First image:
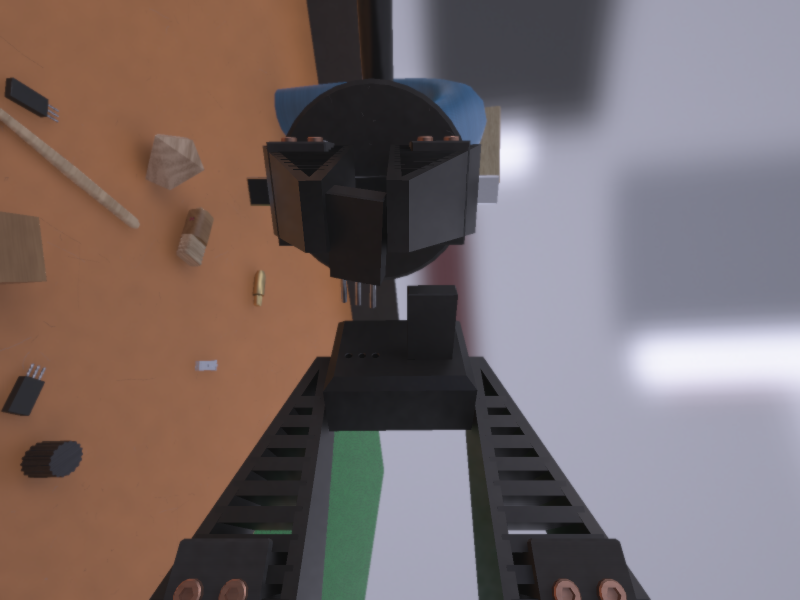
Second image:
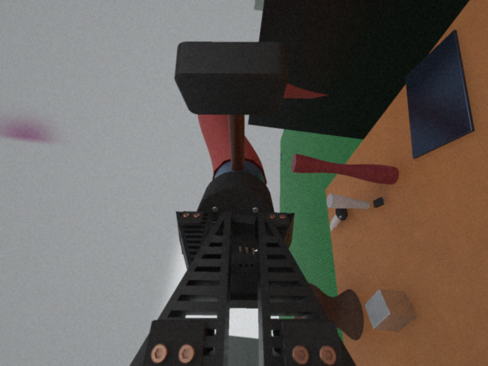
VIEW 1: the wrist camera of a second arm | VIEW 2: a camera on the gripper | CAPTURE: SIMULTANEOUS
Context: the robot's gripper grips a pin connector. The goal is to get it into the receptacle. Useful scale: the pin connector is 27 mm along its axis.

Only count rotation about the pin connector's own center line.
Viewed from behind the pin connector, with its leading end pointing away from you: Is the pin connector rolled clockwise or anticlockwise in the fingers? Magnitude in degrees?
13 degrees clockwise
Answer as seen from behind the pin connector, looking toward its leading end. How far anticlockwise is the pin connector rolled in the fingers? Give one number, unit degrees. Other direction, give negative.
-13
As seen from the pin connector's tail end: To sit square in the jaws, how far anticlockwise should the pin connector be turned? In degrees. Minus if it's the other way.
13
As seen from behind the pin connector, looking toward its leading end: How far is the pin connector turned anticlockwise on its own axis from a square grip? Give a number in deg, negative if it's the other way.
-13
